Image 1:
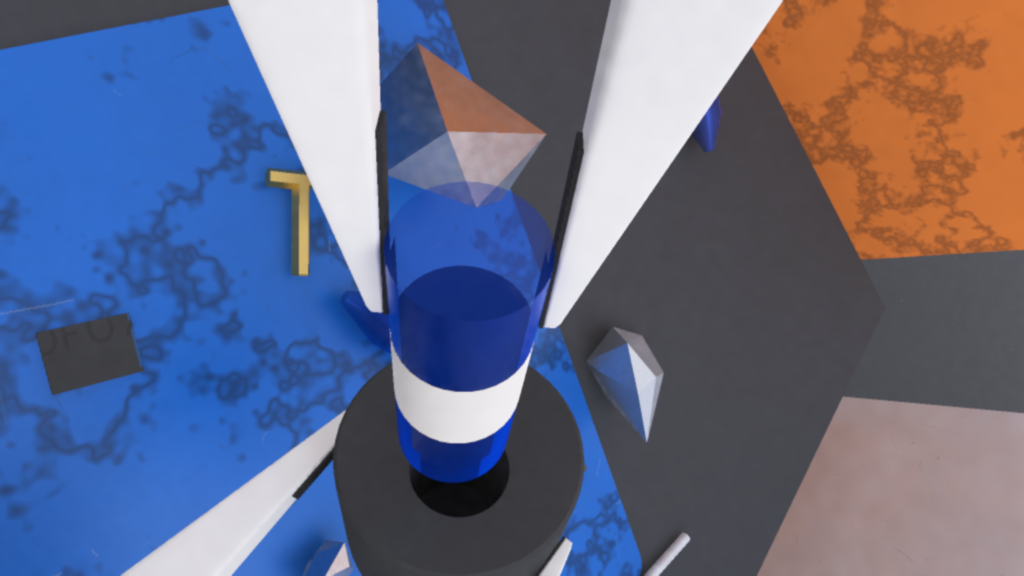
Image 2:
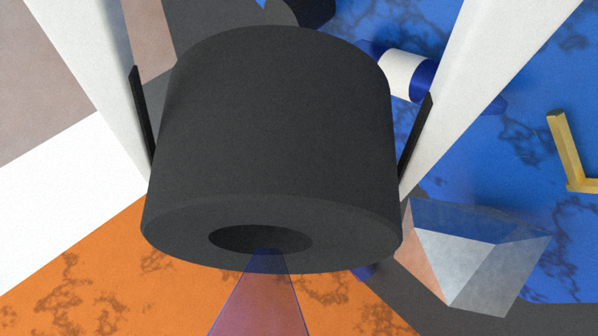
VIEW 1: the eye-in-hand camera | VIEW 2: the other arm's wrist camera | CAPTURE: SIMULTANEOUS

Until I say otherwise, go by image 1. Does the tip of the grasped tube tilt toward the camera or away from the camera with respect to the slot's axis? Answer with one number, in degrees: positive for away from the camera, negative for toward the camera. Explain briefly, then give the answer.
If it were straight, the grasped tube would be seen about 24° from end-on
It's seen about 19° from end-on
Its rear end leans 24 - 19 = 5° toward the camera, so its tip points away from the camera
Answer: 5
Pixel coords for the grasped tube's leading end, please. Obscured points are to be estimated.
(450, 461)
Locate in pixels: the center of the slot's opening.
(459, 467)
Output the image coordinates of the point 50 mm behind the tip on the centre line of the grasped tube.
(458, 378)
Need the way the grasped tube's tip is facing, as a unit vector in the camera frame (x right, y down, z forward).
[-0.10, 0.53, 0.84]
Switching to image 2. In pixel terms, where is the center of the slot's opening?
(261, 241)
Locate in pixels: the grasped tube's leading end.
(269, 252)
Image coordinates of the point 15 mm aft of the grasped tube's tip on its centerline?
(262, 314)
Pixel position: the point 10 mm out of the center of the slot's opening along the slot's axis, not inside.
(258, 281)
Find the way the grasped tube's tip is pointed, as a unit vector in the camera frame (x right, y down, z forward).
[0.07, -0.86, 0.50]
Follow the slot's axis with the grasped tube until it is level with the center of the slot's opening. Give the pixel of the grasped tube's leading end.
(269, 240)
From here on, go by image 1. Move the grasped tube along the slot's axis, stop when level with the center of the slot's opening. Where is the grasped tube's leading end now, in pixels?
(450, 466)
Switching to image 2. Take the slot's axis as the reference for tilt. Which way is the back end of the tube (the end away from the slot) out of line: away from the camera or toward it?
Toward it
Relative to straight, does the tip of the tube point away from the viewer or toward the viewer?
away
